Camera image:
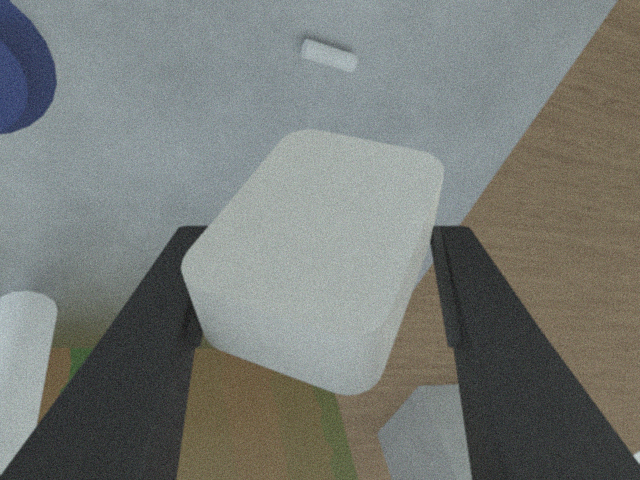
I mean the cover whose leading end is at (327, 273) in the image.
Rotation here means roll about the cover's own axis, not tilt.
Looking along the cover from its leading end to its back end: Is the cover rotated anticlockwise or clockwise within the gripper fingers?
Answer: Anticlockwise
